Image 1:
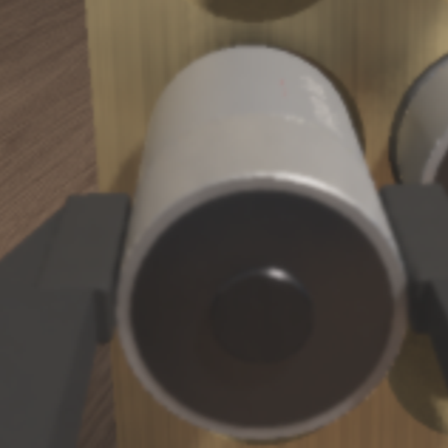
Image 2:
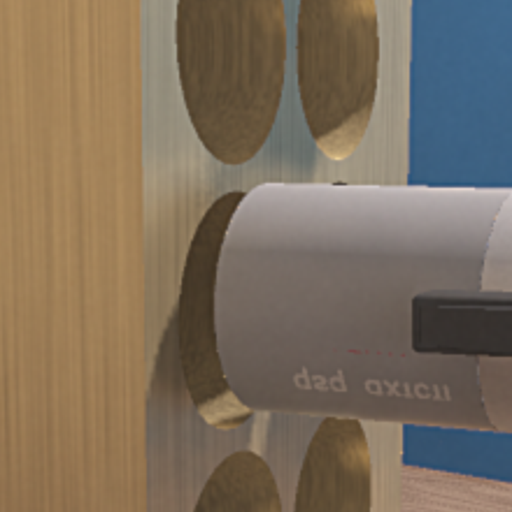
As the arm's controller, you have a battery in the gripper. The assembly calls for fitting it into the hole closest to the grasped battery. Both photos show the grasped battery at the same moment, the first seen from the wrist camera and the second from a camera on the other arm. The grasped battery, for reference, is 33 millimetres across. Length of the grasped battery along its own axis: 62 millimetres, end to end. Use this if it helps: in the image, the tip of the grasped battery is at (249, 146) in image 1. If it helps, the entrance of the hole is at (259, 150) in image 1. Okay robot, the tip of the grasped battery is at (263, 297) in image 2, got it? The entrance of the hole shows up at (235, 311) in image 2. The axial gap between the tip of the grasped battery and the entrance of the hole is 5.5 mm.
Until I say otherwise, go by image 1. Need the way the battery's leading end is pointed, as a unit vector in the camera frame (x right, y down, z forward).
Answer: [-0.01, -0.35, 0.94]
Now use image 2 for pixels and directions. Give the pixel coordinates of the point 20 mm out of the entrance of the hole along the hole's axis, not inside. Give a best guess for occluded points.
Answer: (360, 318)
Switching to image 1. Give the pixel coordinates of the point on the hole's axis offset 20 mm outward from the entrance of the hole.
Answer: (263, 191)
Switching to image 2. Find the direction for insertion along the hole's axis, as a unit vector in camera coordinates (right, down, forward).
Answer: [-0.91, -0.09, 0.41]
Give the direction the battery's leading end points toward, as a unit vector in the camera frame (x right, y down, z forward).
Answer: [-0.91, -0.09, 0.41]
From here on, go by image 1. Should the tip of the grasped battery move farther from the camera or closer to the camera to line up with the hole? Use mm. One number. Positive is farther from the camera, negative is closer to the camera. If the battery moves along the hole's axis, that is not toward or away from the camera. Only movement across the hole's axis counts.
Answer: 2.6
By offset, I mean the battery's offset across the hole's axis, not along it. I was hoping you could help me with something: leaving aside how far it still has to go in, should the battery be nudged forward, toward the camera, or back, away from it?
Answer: back
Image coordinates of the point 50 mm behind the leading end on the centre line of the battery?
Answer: (258, 273)
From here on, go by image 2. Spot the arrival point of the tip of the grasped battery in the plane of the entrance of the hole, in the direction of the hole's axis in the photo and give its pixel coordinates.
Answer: (229, 295)
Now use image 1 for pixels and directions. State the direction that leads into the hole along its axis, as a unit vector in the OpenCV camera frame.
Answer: [-0.01, -0.35, 0.94]
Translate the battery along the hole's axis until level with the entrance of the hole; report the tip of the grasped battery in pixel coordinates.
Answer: (248, 136)
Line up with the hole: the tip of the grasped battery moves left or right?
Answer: Right
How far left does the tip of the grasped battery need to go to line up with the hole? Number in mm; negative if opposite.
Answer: -1.6
